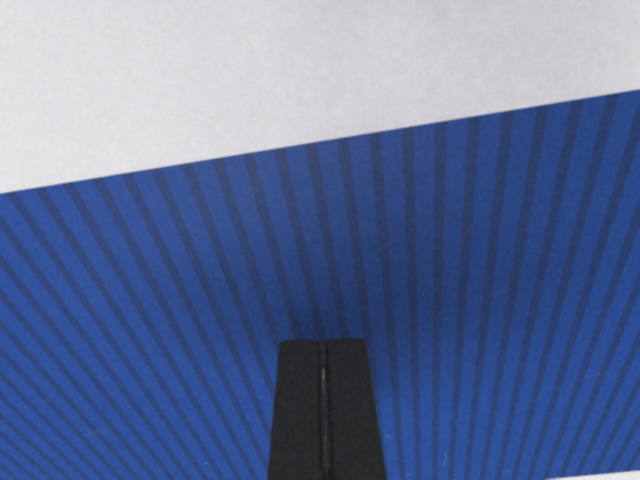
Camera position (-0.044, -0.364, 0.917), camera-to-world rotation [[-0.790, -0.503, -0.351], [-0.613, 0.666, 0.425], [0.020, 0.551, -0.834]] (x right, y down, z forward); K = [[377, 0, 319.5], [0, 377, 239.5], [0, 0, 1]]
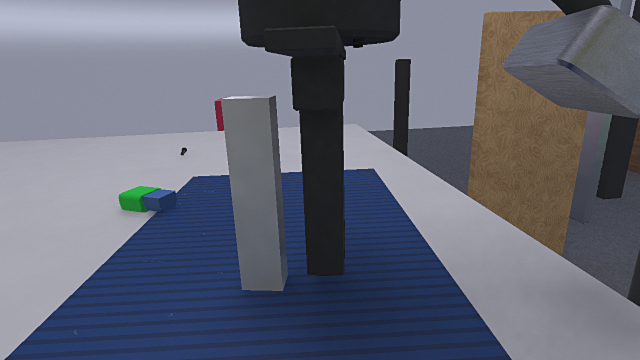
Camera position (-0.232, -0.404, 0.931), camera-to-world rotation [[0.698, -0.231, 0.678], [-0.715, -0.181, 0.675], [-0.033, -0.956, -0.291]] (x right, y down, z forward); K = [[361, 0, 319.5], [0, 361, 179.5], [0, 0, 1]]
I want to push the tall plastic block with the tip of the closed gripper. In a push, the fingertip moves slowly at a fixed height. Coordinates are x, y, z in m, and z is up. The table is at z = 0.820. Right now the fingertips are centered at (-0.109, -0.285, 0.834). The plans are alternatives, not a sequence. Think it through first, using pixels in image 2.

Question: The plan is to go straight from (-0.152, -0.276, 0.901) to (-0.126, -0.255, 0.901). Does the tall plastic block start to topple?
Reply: Center of mass: (258, 196)
Path: (236, 148) to (256, 134)
The push is 0.081 m up, and the edge of the base is 0.008 m past the center of mass.
Tipping takes table friction over about 0.1, and most tables have more.
Answer: Yes.

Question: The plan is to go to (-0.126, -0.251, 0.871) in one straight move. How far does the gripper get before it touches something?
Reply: Path of the gripper's tip: (327, 261) to (257, 191)
Height above the table: 0.014 m to 0.051 m
After 0.021 m, a finger hits the tall plastic block at (275, 95).
Answer: About 0.021 m

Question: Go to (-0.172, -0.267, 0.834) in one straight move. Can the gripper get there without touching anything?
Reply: Path of the gripper's tip: (327, 261) to (201, 303)
Height above the table: 0.014 m to 0.014 m
After 0.018 m, a finger hits the tall plastic block at (275, 102).
Answer: No.
